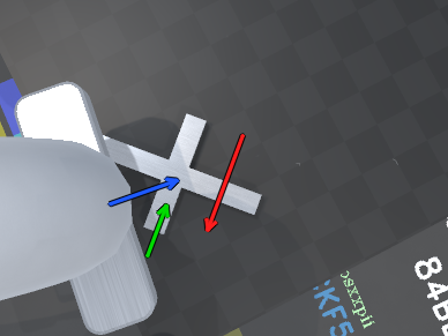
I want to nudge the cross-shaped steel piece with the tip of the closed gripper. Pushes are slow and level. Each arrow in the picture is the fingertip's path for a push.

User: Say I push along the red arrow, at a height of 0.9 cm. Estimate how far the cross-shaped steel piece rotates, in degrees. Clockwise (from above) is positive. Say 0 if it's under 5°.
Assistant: 39
